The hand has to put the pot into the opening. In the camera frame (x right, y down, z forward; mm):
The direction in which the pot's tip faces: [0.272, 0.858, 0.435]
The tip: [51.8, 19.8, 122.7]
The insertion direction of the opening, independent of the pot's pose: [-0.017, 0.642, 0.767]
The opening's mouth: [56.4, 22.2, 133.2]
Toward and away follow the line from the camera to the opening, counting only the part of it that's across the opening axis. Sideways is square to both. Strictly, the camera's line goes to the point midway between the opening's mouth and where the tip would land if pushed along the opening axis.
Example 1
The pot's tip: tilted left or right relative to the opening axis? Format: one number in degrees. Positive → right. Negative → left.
28
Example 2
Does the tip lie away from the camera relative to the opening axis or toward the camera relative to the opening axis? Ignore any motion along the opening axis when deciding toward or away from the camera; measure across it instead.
toward
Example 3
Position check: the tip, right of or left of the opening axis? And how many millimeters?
left, 1 mm
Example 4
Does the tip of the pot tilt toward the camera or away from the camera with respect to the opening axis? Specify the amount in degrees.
toward, 7°
